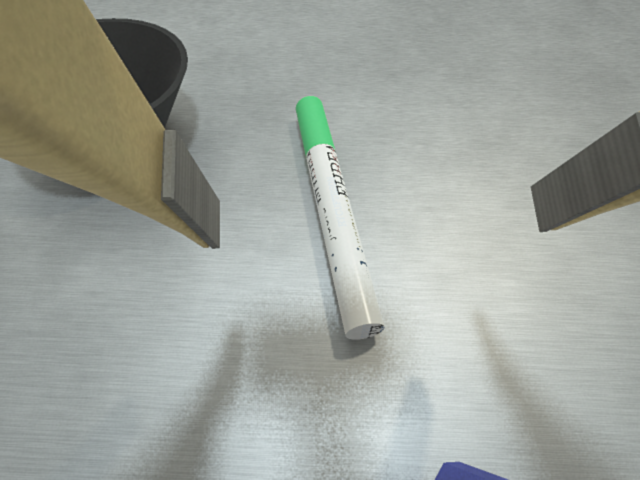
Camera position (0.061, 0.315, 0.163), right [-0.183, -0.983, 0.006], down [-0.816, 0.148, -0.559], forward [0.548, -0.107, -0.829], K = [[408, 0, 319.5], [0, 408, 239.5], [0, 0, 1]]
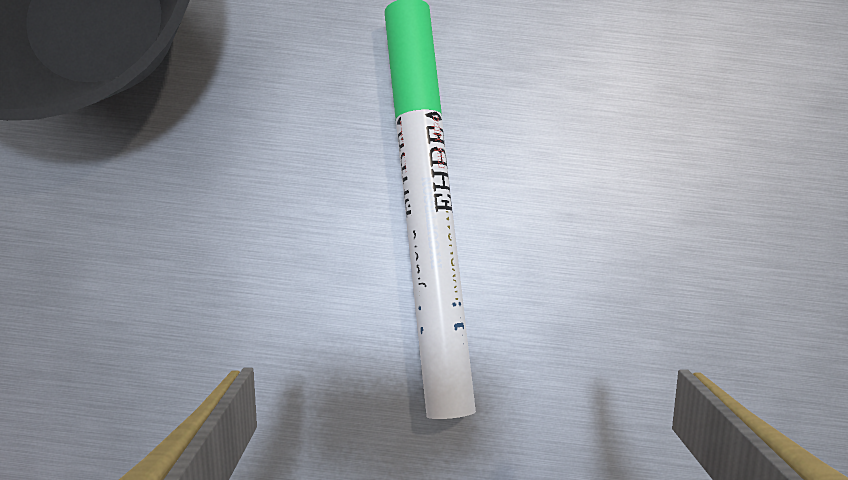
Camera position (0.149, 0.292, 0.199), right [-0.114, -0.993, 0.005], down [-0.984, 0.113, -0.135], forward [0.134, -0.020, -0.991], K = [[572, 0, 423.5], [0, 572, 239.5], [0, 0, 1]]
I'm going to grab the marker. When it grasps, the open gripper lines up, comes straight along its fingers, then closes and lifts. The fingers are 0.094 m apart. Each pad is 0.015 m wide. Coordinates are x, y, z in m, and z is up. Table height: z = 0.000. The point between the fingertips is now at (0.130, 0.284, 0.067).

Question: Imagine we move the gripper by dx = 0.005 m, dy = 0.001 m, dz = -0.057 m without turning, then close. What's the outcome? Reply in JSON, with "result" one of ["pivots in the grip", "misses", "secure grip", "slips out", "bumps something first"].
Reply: {"result": "secure grip"}
